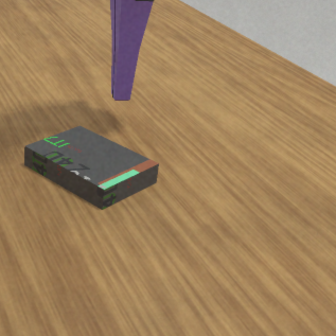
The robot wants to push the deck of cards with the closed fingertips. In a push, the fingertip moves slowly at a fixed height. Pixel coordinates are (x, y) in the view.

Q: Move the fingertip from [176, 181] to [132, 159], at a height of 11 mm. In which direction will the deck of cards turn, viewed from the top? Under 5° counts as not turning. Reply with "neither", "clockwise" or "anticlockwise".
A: anticlockwise
